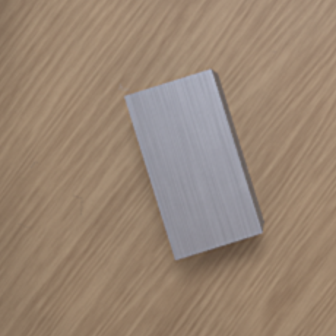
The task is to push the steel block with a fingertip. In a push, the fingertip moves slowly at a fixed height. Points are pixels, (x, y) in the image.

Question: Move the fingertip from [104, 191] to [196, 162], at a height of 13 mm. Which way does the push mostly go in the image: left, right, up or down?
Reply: right

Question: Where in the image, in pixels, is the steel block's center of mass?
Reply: [197, 162]

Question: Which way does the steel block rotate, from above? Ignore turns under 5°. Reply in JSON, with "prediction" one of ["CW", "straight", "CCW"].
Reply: {"prediction": "straight"}
